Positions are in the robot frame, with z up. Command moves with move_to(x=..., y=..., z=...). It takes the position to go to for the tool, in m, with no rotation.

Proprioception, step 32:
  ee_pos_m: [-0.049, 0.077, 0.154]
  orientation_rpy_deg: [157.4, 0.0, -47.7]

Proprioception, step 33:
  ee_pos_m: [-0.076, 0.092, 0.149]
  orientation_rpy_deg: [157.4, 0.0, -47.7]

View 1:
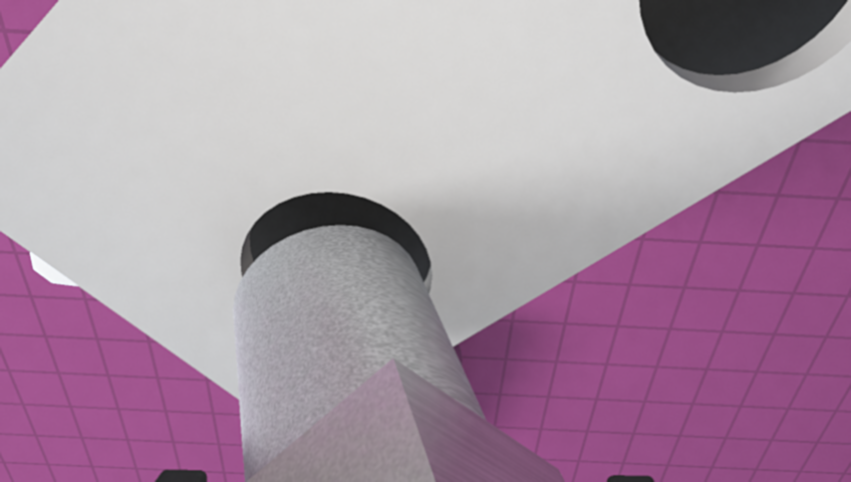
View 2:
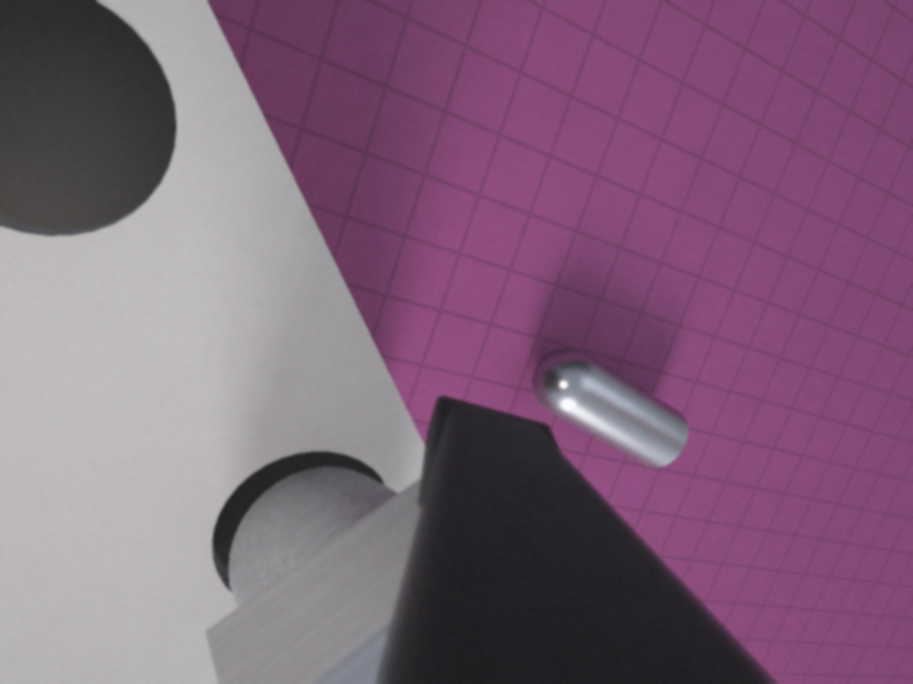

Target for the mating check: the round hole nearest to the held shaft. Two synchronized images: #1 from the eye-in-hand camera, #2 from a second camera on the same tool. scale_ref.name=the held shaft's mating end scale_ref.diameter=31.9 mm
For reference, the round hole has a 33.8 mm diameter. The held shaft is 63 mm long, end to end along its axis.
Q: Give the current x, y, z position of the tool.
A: [-0.076, 0.092, 0.149]
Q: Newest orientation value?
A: [157.4, 0.0, -47.7]
